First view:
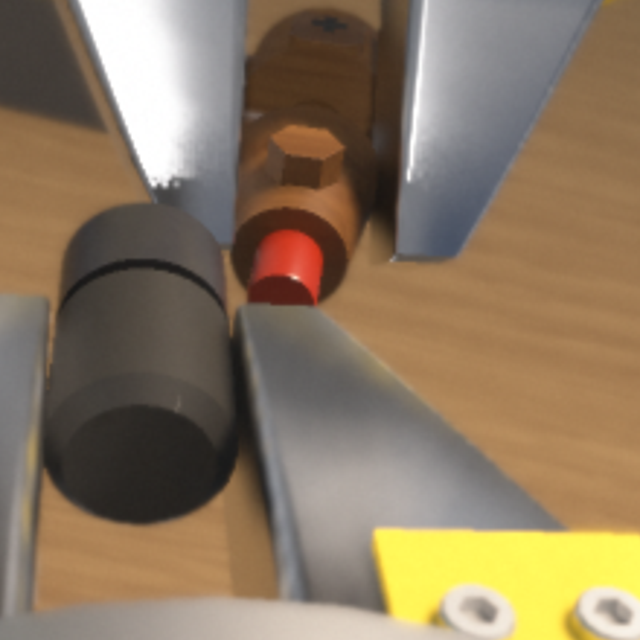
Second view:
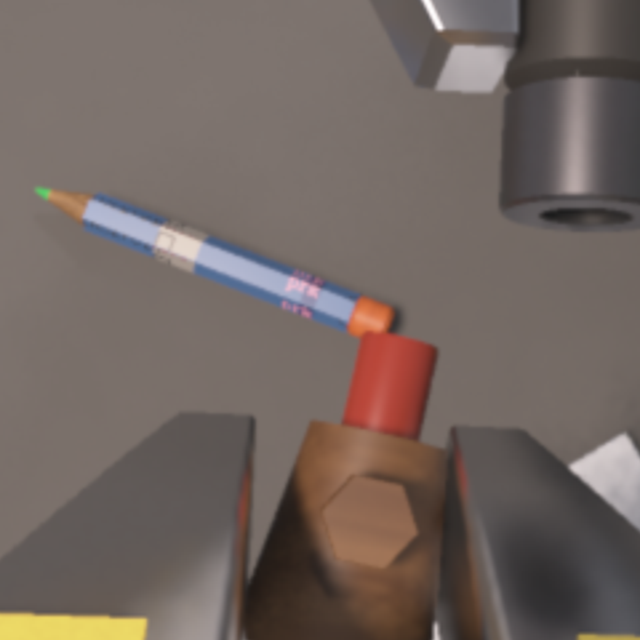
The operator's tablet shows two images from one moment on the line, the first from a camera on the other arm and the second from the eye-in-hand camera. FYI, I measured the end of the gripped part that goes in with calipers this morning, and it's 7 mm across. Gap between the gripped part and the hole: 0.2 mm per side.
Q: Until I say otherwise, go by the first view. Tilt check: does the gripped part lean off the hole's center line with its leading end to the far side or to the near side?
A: near side

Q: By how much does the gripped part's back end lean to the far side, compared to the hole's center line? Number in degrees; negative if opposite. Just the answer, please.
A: 1.6

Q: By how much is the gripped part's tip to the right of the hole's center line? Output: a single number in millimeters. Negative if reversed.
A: 12

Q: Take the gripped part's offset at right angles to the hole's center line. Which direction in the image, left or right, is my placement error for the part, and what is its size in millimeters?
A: Right, 12 mm

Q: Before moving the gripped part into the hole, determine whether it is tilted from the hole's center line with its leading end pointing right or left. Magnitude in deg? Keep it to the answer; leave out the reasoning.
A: left, 9.7°

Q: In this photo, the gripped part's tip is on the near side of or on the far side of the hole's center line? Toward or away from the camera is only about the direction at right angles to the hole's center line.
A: far side

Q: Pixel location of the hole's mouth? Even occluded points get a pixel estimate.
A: (143, 271)

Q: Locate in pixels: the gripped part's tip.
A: (280, 303)

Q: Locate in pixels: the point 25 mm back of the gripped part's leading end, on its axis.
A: (302, 185)

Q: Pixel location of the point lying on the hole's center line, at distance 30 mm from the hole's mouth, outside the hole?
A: (145, 119)

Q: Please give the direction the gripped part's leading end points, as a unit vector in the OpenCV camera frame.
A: [-0.12, 0.51, -0.85]

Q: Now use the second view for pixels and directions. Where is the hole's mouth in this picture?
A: (586, 216)

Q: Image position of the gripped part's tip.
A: (401, 340)

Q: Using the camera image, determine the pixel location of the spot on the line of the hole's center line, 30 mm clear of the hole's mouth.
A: (572, 584)

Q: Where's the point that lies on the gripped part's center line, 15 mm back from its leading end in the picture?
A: (363, 508)

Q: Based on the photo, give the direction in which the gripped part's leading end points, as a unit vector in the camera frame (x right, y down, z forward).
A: [0.22, -0.97, 0.08]

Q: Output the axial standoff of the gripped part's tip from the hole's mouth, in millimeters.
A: 10 mm

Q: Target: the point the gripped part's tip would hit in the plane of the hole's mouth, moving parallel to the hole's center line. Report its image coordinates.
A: (406, 225)

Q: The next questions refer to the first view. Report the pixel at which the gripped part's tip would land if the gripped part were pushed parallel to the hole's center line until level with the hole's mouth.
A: (288, 364)

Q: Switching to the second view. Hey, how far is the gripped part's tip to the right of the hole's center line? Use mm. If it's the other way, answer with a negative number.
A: -15

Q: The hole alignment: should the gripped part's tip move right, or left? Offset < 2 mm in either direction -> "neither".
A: right
